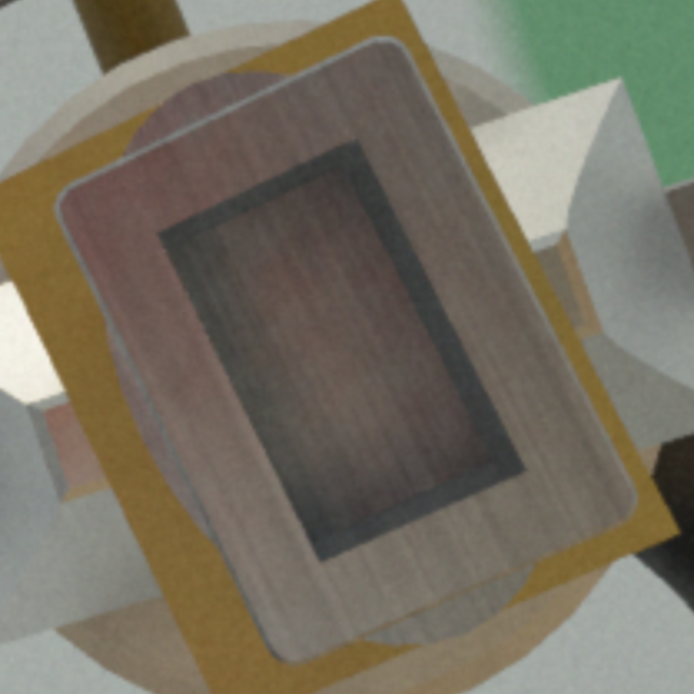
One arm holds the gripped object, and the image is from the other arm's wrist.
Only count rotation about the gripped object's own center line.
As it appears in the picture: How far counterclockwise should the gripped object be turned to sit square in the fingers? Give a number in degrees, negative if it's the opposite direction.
-7

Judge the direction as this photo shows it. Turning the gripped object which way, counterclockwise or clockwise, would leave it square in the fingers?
Clockwise

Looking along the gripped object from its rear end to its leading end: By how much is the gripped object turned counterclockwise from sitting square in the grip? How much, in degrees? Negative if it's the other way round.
-7

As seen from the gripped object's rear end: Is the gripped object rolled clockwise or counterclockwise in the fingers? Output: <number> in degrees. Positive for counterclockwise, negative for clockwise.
-7
